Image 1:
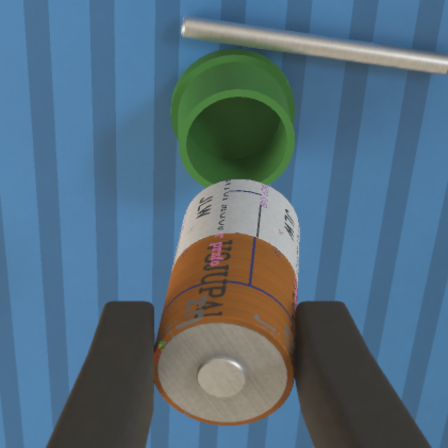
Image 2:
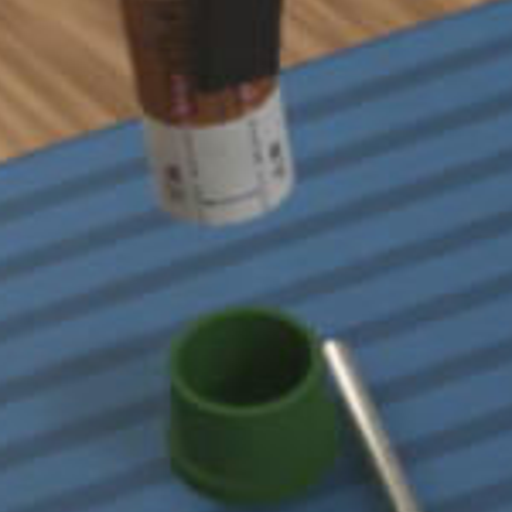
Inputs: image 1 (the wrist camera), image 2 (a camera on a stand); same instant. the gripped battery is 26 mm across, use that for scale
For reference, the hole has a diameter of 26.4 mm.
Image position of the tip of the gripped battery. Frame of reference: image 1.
[240, 229]
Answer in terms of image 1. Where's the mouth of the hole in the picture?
[236, 143]
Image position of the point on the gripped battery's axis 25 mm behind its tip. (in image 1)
[232, 294]
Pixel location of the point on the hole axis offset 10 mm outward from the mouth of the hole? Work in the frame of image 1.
[239, 161]
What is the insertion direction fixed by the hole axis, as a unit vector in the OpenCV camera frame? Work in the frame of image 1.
[0.00, -0.57, 0.82]
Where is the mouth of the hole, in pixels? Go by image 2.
[244, 359]
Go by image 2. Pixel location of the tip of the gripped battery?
[224, 186]
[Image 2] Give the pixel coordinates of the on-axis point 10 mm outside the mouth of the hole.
[240, 322]
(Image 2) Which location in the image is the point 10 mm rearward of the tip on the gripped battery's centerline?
[216, 142]
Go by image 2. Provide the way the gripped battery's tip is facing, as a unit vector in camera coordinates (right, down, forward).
[0.19, 0.83, 0.52]
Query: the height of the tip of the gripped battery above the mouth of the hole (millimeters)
43.7
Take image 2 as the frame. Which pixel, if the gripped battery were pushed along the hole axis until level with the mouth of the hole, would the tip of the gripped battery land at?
[242, 353]
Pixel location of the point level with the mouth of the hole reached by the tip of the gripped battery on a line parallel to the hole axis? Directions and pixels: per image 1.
[230, 143]
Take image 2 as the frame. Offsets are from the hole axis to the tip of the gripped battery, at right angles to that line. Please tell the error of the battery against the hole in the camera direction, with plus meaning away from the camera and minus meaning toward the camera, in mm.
+1.6 mm
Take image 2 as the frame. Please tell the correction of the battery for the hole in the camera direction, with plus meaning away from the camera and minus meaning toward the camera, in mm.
-1.6 mm
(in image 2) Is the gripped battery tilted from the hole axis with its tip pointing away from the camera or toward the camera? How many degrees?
6.7 degrees toward
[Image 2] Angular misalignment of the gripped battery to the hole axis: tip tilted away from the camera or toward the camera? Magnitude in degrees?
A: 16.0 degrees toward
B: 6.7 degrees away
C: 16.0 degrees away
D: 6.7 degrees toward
D
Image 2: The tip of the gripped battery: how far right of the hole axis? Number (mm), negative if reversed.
-0.4
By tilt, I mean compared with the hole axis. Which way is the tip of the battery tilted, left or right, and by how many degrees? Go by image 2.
Right, 3.3 degrees
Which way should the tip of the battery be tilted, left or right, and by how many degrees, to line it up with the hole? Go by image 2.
Left, 3.3 degrees
